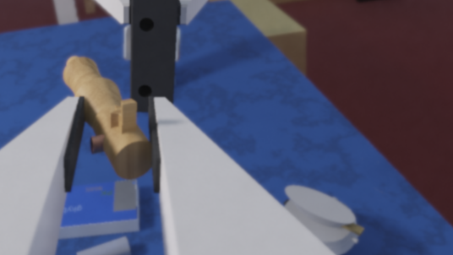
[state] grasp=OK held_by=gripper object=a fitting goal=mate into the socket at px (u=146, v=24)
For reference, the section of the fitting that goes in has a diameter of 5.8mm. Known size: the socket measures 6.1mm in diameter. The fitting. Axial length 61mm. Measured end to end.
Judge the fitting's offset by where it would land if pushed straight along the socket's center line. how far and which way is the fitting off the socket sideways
22 mm left

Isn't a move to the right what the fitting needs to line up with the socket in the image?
Yes

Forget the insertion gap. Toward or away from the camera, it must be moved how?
Toward the camera

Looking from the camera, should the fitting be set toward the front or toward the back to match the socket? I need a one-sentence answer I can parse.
It should be set toward the front.

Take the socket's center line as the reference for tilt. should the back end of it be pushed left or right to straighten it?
left

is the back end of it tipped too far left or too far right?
right

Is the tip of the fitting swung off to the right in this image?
No.
